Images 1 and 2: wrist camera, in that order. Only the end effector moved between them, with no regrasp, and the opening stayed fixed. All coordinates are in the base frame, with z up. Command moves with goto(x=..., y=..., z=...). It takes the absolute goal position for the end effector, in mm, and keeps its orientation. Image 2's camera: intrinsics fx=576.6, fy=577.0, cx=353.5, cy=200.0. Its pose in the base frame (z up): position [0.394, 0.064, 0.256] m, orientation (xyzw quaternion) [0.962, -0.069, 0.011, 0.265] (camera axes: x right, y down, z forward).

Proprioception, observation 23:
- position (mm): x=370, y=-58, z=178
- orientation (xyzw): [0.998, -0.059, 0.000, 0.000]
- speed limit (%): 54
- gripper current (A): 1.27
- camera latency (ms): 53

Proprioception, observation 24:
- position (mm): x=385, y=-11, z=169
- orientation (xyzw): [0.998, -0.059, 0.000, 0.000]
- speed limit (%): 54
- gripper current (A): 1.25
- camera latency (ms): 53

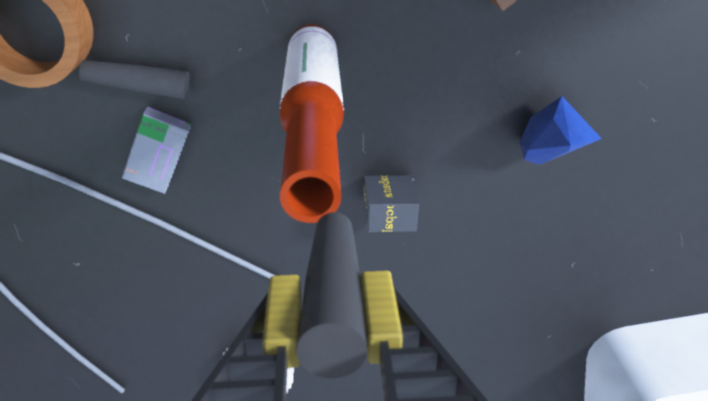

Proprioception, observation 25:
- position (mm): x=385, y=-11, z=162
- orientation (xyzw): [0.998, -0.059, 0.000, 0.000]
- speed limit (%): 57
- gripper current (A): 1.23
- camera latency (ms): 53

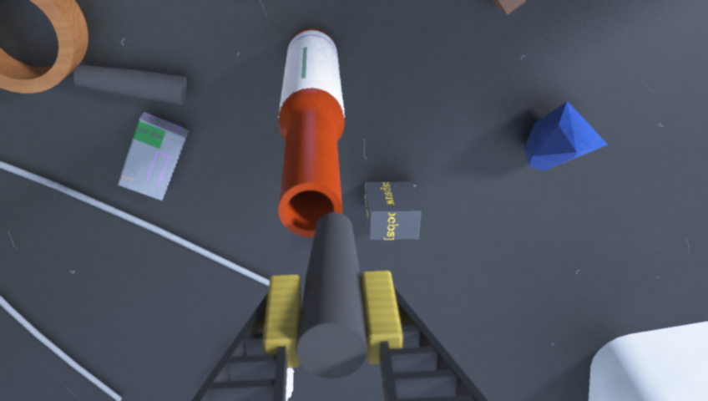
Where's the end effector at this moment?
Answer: x=385, y=-11, z=162
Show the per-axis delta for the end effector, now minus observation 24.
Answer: x=0, y=0, z=-7
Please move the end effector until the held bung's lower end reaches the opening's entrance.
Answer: goto(x=380, y=-7, z=159)
